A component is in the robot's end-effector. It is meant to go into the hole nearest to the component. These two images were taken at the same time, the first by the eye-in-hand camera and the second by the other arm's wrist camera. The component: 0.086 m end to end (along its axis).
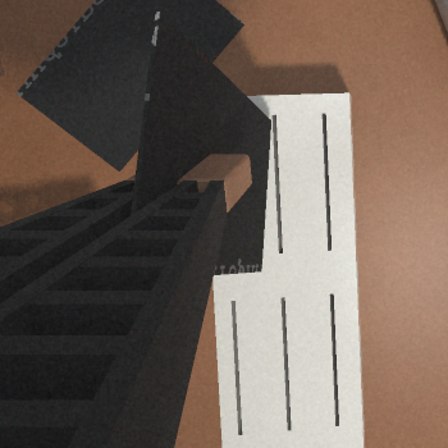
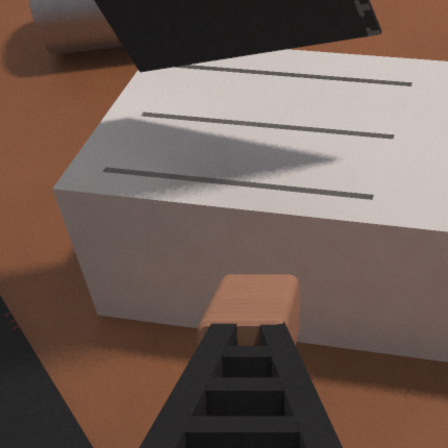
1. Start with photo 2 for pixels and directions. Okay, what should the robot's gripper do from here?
Tilt the component's back end 16.9° to the right, pivoting on its tip. Turn it 2.8° anticlockwise, as seen from its back end. Shift the component 2 mm further from the camera. Then slide it straight in.
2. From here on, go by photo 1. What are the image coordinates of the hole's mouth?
(277, 184)
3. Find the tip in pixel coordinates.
(265, 193)
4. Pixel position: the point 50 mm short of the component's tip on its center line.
(212, 169)
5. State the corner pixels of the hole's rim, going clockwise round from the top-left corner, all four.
(272, 116), (276, 116), (282, 251), (278, 251)
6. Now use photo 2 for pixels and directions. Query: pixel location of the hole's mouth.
(264, 125)
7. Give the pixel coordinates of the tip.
(254, 53)
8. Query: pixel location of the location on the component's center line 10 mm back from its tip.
(231, 10)
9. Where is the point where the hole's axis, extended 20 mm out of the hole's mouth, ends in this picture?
(251, 40)
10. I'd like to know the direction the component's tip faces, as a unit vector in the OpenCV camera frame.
[0.34, 0.67, 0.66]
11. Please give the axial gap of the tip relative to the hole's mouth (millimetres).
18 mm
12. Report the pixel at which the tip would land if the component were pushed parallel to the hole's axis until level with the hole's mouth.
(266, 129)
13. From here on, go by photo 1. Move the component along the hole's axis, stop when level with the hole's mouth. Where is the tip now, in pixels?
(274, 186)
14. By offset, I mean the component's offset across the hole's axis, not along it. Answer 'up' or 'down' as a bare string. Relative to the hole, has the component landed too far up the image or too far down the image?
down
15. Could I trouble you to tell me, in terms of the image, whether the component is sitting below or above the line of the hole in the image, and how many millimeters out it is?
Below, 1 mm
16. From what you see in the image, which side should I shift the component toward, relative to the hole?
The right
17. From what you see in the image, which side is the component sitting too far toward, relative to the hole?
The left
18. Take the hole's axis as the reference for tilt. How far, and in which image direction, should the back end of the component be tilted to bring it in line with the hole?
5.7° to the right
